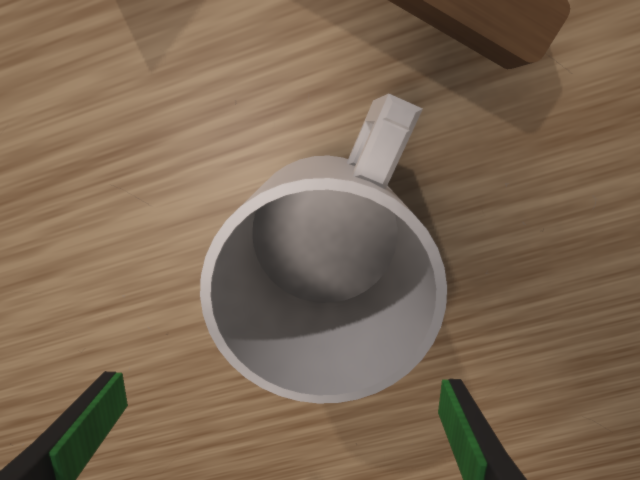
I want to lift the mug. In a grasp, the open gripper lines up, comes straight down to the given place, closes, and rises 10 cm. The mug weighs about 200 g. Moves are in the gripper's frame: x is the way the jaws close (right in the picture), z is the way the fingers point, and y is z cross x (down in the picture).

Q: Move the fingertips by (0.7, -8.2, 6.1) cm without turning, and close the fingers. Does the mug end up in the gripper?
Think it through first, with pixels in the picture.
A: Open fingertips: (193, 110) and (436, 112)
Their height above the table: 3.6 cm
Way in: clear.
The fingers overlap it by 3.0 cm from their tips.
Width at the pads: 1.2 cm
Once gripped, the pads press on it head-on.
Weight: about 200 g
Center of mass: (329, 244), 5.8 cm horizontally from the middle of where it's gripped
The pads can hold that.
Answer: Yes

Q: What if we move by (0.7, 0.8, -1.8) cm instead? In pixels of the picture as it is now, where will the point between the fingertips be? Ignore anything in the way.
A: (299, 463)

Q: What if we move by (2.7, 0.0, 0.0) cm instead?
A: (372, 394)

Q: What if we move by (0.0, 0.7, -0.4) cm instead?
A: (280, 421)

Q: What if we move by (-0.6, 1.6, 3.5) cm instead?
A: (277, 365)
